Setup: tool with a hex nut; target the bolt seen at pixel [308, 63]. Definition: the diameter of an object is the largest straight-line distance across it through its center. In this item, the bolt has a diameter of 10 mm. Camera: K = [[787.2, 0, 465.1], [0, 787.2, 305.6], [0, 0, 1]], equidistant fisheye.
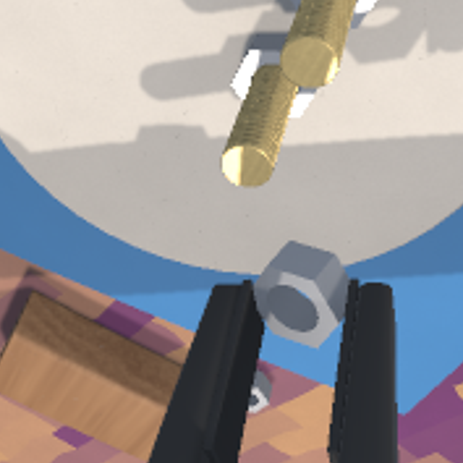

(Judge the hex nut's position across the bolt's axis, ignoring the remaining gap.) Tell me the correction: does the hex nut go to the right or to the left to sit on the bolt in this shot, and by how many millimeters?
To the left, 9.5 millimeters

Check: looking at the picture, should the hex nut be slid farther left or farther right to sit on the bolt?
Farther left

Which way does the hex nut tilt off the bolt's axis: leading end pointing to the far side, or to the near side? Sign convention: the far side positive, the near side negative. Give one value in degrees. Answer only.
1

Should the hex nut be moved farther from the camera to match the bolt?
No

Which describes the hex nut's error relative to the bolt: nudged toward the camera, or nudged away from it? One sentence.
It's nudged away from the camera.

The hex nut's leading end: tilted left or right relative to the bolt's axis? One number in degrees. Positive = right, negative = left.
21

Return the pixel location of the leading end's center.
(314, 280)

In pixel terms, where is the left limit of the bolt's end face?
(279, 57)

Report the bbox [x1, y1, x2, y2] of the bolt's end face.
[279, 38, 338, 88]

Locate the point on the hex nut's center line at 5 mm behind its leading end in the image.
(301, 296)

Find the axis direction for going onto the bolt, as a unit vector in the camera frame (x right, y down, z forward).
[0.00, -0.74, 0.67]

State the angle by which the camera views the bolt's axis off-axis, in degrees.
32

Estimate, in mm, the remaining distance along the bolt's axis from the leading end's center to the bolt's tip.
9.6 mm

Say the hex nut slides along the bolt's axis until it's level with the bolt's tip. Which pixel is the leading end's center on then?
(321, 244)
